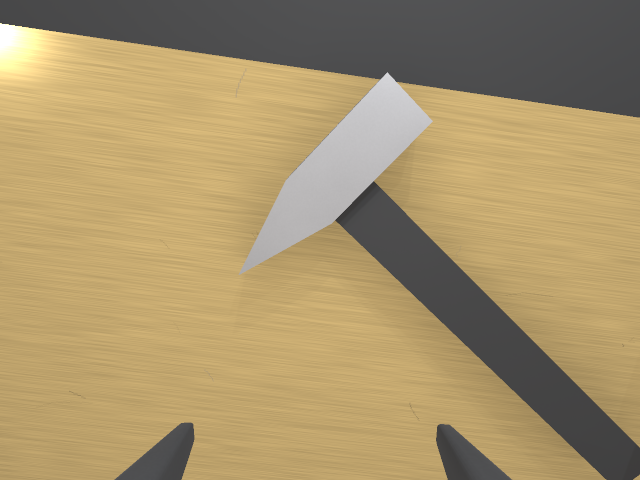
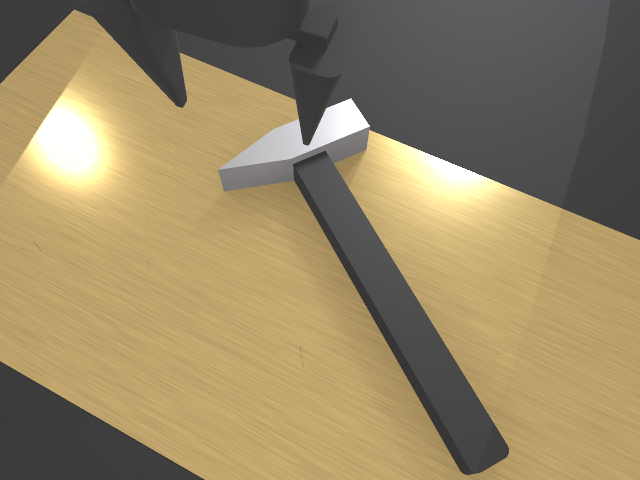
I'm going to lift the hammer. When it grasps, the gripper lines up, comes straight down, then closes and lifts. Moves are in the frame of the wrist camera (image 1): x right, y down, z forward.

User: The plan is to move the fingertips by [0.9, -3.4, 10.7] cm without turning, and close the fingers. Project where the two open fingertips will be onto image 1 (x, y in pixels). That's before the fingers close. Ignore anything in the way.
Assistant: [271, 275] and [397, 276]

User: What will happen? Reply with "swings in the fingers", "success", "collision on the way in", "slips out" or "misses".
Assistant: collision on the way in

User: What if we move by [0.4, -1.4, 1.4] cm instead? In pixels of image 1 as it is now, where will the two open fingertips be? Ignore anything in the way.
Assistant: [221, 367] and [437, 368]

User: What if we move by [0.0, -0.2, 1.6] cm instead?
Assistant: [209, 402] and [422, 403]

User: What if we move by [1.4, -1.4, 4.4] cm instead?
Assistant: [264, 342] and [440, 343]

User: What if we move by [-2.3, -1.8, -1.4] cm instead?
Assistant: [83, 385] and [360, 387]

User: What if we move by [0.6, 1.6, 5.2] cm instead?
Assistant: [247, 410] and [414, 411]

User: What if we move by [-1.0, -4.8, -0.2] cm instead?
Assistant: [156, 260] and [404, 263]
